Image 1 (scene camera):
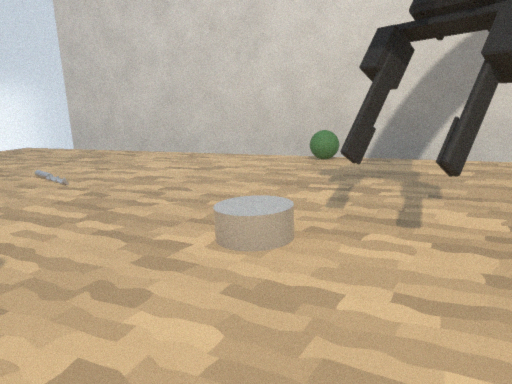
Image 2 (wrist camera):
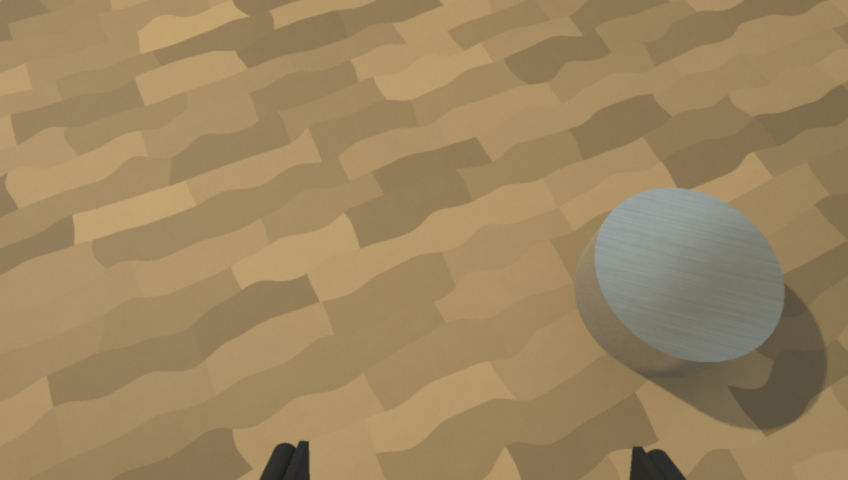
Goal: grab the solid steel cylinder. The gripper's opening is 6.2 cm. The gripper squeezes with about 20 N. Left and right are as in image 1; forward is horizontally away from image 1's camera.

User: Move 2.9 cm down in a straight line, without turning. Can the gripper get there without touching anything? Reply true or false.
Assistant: true
